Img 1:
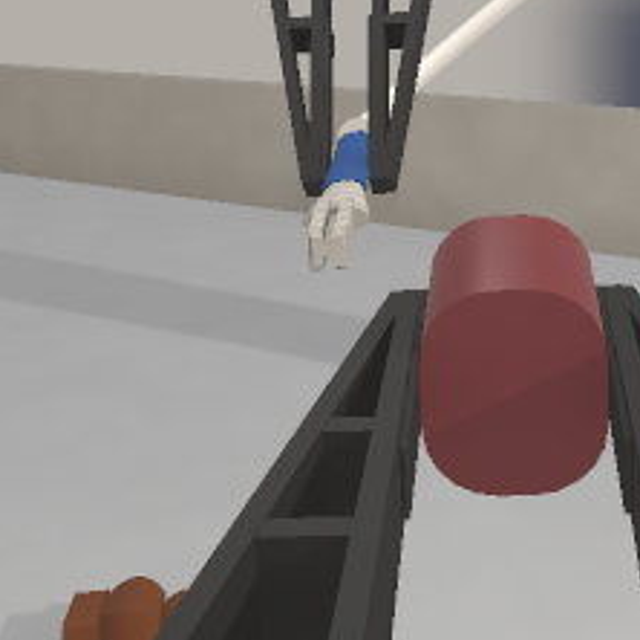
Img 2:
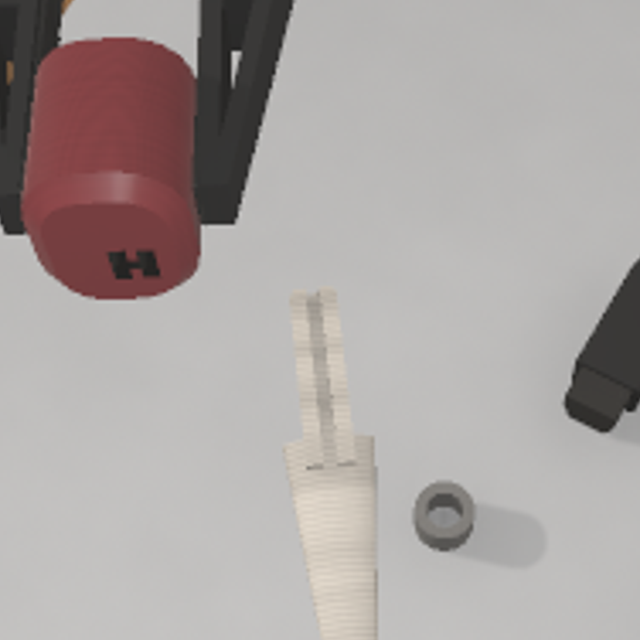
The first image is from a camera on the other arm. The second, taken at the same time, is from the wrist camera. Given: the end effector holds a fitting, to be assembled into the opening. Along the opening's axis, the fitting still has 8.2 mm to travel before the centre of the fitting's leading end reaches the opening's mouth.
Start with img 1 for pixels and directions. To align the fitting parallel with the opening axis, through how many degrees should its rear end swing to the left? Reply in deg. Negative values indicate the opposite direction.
-3
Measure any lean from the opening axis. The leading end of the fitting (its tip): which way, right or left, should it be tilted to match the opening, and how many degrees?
Left, 3°
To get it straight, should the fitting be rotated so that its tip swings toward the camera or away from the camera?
Away from the camera
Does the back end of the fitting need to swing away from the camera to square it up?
No
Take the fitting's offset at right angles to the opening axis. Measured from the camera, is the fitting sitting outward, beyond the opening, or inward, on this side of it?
Inward
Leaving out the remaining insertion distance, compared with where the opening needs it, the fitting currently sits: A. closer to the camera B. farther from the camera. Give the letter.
A
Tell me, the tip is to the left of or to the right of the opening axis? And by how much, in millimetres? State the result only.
Left, 19.9 mm
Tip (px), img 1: (328,251)
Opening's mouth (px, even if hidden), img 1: (494,316)
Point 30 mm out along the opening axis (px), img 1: (494,214)
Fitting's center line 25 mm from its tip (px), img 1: (340,204)
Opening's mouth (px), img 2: (134,264)
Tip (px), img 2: (312,296)
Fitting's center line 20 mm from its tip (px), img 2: (333,484)
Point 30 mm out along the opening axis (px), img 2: (117,518)
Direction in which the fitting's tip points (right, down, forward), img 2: [-0.09, -0.93, 0.34]
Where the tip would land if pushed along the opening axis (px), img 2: (312,229)
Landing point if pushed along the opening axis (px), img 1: (317,282)
